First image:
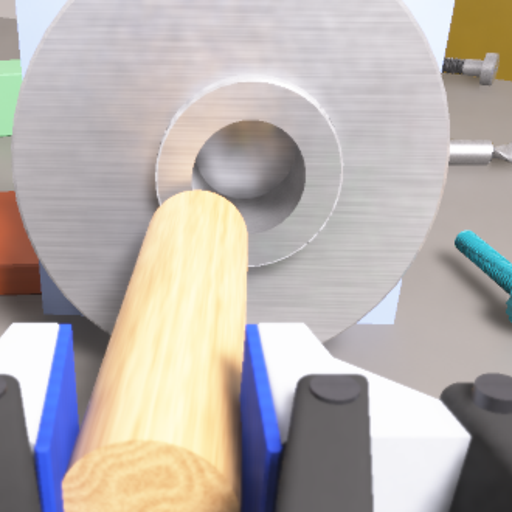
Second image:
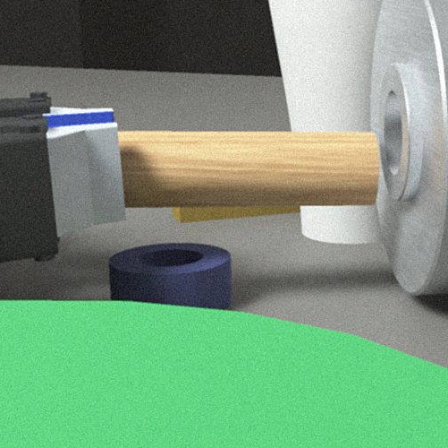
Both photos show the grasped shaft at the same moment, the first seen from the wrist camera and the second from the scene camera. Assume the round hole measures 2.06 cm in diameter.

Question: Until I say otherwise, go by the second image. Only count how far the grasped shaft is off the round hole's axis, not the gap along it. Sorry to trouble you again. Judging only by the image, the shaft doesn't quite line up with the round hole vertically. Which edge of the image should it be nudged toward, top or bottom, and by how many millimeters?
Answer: Top, 9 mm

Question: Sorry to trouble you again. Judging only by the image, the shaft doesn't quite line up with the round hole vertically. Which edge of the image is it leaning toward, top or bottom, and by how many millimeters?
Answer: Bottom, 9 mm

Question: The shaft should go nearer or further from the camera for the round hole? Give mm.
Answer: Nearer, 11 mm.

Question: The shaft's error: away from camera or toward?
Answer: Away from the camera.

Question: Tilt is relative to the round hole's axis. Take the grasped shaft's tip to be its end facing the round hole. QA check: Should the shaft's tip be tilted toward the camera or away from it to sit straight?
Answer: The tip should be tilted 2° away from the camera.

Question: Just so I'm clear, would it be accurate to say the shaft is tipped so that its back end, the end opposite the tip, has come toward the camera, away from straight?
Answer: No

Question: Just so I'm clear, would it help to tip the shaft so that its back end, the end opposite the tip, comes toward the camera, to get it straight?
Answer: Yes

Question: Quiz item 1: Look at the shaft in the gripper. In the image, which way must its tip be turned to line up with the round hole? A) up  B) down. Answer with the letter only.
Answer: A

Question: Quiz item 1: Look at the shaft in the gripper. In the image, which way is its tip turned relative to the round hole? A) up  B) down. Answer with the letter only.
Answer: B
